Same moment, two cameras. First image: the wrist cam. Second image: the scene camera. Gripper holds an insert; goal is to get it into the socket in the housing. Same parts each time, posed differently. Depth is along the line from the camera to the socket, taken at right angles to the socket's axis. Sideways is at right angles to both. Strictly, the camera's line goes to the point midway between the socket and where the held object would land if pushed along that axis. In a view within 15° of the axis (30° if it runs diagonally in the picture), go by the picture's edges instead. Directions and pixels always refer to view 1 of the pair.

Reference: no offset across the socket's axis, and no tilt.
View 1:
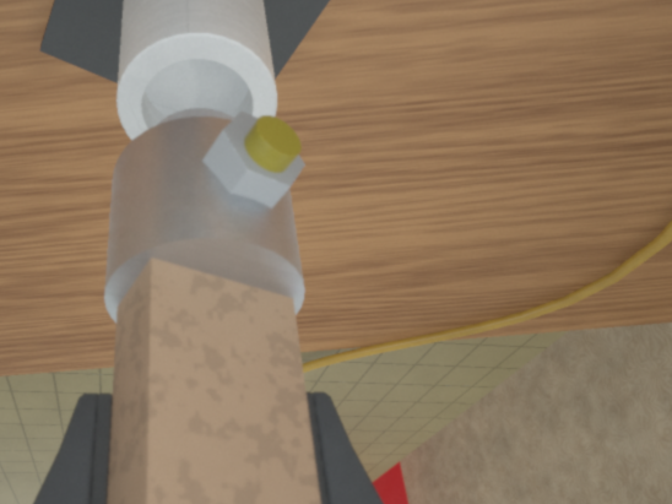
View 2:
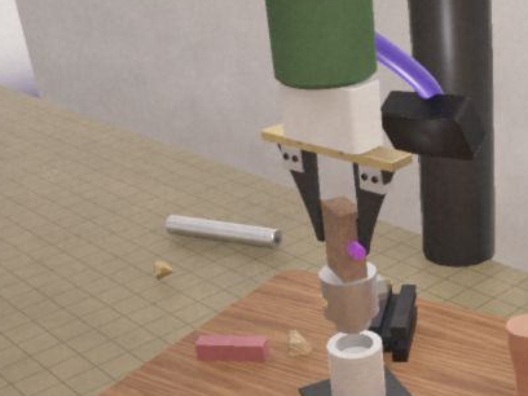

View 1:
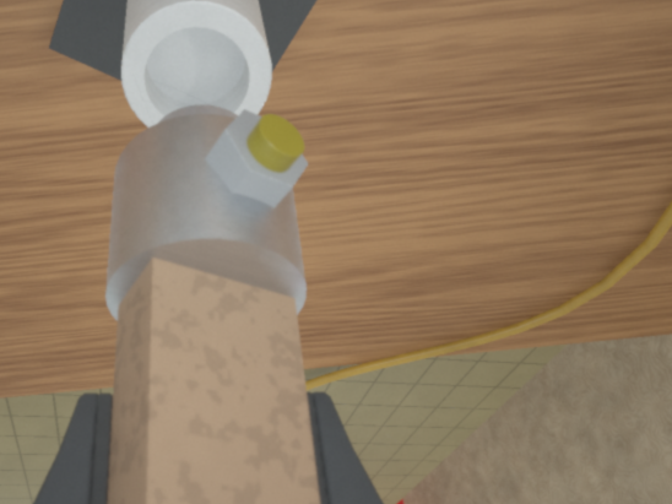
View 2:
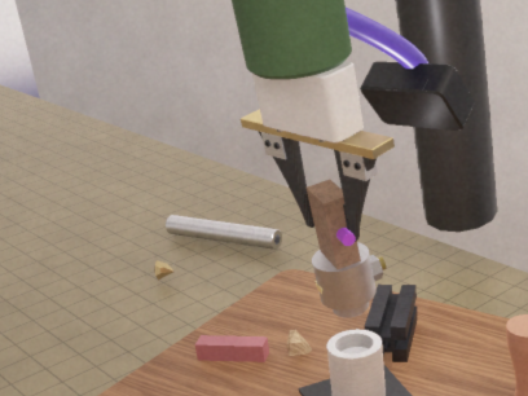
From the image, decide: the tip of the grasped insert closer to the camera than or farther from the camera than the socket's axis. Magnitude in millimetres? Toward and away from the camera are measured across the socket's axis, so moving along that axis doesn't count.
0 mm
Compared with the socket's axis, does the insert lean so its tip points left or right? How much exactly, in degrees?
1 deg right
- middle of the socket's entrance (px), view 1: [197, 80]
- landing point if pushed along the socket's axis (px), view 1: [197, 80]
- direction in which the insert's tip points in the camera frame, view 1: [-0.04, -0.87, 0.50]

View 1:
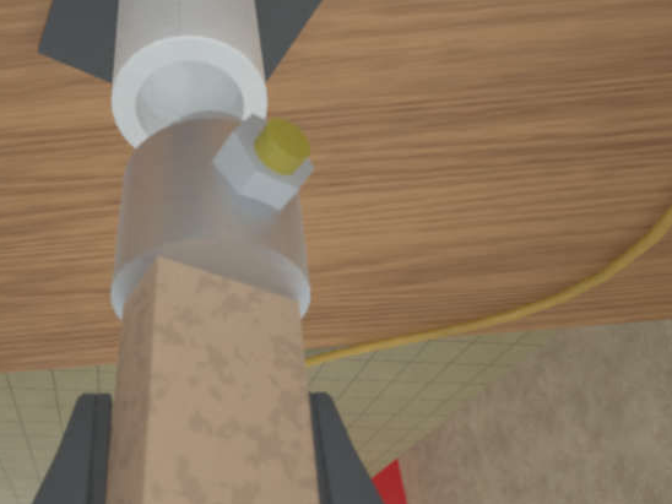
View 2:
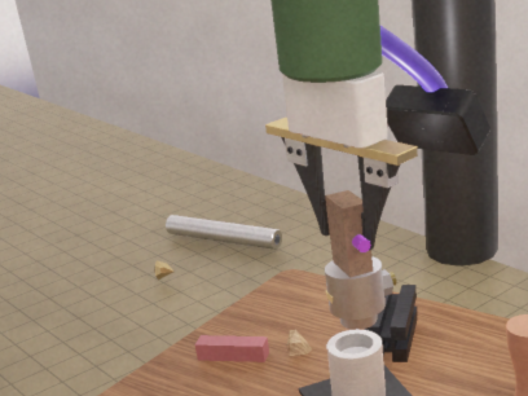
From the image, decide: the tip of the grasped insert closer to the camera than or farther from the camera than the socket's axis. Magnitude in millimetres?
2 mm closer
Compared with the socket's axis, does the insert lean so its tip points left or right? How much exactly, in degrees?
2 deg right
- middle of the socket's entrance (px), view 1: [190, 110]
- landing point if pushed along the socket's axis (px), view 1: [207, 102]
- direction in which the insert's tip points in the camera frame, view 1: [-0.01, -0.85, 0.53]

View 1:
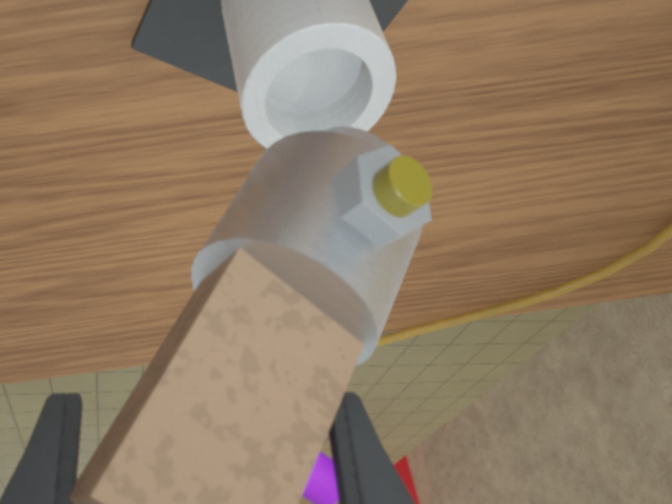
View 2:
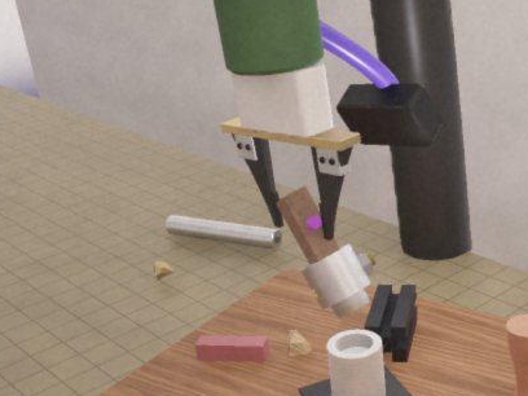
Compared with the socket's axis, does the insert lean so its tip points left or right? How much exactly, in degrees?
29 deg right
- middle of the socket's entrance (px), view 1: [318, 98]
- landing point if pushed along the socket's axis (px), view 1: [326, 95]
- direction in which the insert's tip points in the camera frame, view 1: [0.43, -0.77, 0.47]
